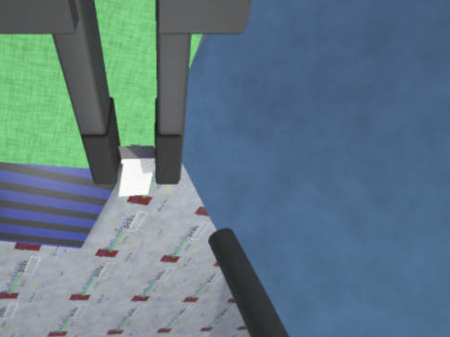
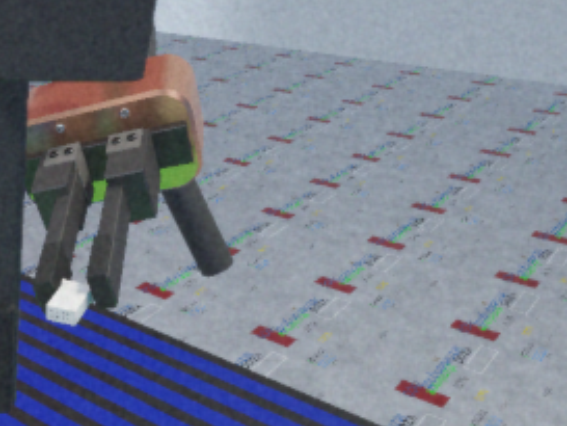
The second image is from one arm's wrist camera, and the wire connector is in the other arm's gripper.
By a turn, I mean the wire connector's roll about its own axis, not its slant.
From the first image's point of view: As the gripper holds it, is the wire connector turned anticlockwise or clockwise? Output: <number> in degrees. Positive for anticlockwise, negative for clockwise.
+15

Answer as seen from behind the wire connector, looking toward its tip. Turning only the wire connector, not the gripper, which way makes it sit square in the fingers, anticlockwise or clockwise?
Clockwise

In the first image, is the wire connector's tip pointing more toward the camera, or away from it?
Away

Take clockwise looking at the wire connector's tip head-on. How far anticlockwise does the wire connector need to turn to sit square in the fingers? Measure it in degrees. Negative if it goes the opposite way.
+15
